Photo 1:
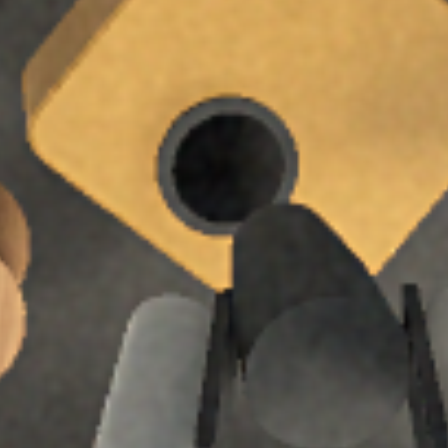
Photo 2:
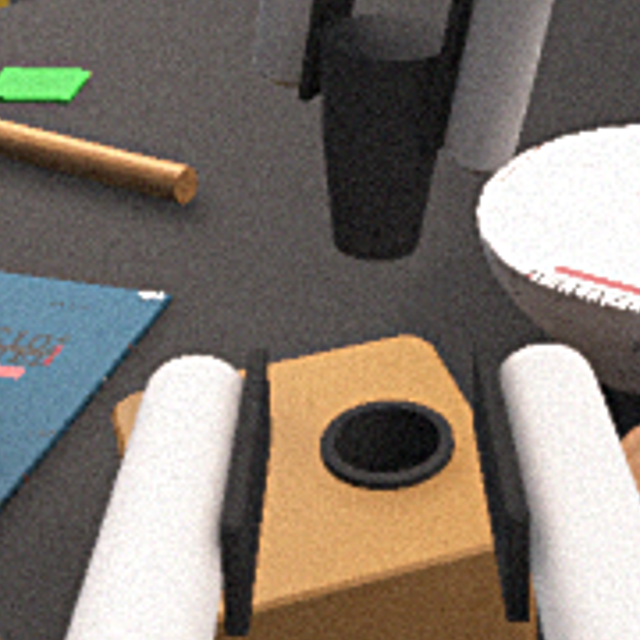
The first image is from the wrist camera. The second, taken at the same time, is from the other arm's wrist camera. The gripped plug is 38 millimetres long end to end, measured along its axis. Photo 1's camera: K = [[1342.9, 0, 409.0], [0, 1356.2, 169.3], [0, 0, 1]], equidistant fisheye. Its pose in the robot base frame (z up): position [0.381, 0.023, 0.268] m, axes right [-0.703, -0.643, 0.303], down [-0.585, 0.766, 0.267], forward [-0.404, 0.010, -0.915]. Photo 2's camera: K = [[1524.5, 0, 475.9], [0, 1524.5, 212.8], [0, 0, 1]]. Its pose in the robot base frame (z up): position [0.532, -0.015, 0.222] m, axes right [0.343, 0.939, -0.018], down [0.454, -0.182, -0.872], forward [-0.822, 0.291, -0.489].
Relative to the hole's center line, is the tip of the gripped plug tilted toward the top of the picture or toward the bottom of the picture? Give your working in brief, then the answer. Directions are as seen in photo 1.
Tip at [282, 250]
30 mm back along its center line: [318, 344]
If it were straight, that would be at [334, 327]
The difference has a component of 15.4 px toward the bottom of the picture
At about 7.41 px/mm, that's 15.4 / 7.41 = 2.1 mm
Its rear end leans asin(2.1 / 30) = 4° that way, so its tip points toward the top of the picture
So: up

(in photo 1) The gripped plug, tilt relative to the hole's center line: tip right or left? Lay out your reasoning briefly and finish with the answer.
Tip at [282, 250]
30 mm back along its center line: [318, 344]
If it were straight, that would be at [334, 327]
The difference has a component of 15.9 px left
At about 7.8 px/mm, that's 15.9 / 7.8 = 2.0 mm
Its rear end leans asin(2.0 / 30) = 4° that way, so its tip points right
So: right

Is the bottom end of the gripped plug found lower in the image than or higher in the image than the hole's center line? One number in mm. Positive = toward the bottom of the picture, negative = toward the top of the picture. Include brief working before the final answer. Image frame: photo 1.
Tip at [282, 250], hole at [228, 169]
Gap along the axis ≈ 43.4 mm
Pushed straight in, it lands at [228, 169]
Its miss has a component of 0.7 px toward the bottom of the picture
Scale that way ≈ 5.54 px/mm
Offset = 0.7 / 5.54 = 0.1 mm
So: 0.1

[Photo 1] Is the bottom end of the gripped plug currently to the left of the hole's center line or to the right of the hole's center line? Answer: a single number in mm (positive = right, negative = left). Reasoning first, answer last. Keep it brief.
Tip at [282, 250], hole at [228, 169]
Gap along the axis ≈ 43.4 mm
Pushed straight in, it lands at [228, 169]
Its miss has a component of 0.0 px left
Scale that way ≈ 5.62 px/mm
Offset = 0.0 / 5.62 = 0.0 mm
So: 0.0
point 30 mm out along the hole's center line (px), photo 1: [263, 221]
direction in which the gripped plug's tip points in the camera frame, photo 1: [-0.24, -0.34, 0.91]
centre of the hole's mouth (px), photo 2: [387, 439]
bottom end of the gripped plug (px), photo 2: [376, 240]
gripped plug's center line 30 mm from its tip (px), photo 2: [384, 82]
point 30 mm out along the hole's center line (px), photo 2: [379, 305]
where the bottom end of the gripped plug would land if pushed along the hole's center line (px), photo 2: [387, 439]

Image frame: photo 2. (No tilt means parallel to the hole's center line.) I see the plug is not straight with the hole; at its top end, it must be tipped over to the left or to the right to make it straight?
It must be tipped to the left.

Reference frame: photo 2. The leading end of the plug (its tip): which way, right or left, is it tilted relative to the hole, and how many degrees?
Left, 5°
